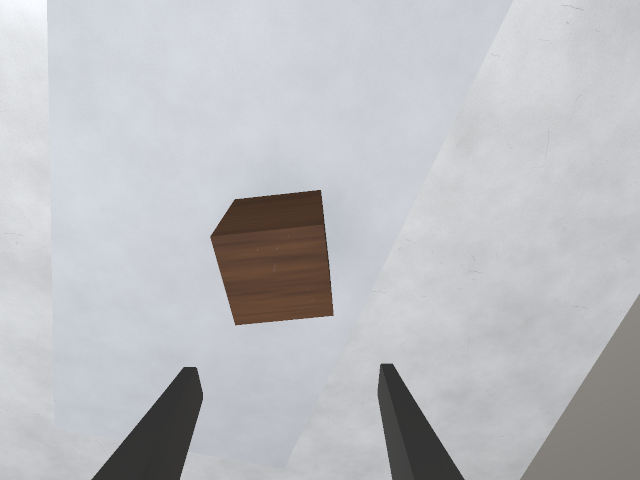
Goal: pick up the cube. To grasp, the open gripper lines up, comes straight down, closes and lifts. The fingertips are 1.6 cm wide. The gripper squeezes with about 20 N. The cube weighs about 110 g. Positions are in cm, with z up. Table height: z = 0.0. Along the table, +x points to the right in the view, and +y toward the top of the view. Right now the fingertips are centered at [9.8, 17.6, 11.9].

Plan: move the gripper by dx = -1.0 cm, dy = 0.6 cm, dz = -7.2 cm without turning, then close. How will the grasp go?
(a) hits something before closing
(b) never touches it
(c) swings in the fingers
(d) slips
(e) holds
e
